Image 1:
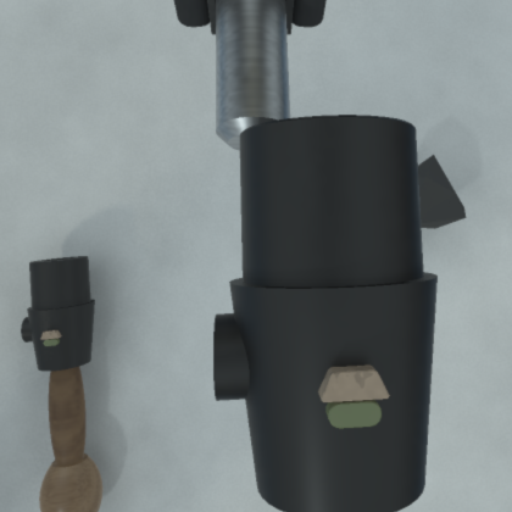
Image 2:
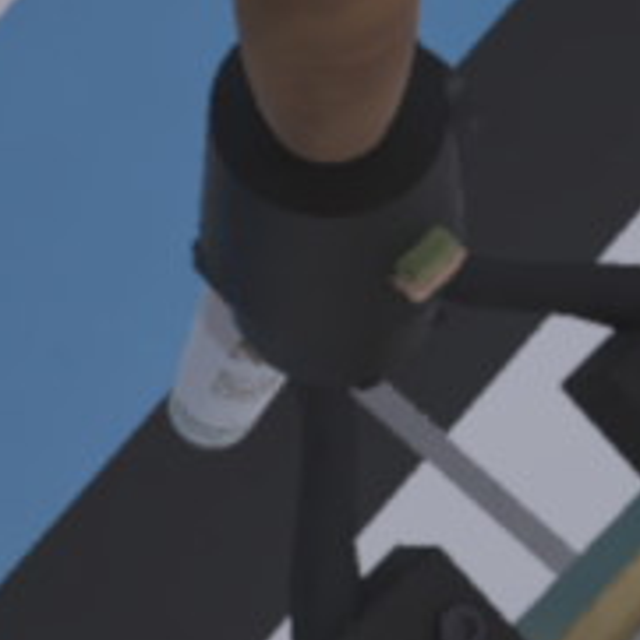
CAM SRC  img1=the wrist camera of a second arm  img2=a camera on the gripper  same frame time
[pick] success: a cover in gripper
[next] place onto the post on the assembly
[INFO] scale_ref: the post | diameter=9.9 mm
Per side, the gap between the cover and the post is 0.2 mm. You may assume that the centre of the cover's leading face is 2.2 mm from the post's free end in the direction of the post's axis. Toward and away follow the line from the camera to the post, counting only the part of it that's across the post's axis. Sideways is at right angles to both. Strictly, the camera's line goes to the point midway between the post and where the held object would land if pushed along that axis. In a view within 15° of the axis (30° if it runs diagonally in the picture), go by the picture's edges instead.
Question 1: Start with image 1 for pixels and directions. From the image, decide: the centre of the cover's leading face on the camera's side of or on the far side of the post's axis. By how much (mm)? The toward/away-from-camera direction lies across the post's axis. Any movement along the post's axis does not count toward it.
camera's side, 8.4 mm
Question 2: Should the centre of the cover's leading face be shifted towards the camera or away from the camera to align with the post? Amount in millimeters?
away, 8.4 mm
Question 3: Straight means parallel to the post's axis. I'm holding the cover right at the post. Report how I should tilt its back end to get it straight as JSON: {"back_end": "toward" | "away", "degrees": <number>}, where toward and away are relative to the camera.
{"back_end": "toward", "degrees": 12.2}
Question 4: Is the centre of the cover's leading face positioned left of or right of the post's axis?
right
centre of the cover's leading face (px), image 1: (327, 132)
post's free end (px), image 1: (253, 143)
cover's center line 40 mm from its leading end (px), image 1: (340, 495)
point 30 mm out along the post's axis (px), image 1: (258, 388)
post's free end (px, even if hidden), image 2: (330, 172)
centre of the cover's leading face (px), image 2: (333, 287)
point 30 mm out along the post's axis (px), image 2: (381, 72)
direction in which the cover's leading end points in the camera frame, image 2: [-0.07, 0.38, 0.92]
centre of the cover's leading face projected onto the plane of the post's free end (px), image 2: (330, 292)
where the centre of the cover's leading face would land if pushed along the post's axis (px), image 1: (326, 114)
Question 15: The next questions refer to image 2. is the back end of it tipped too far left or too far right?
left
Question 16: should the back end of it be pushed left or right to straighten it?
right
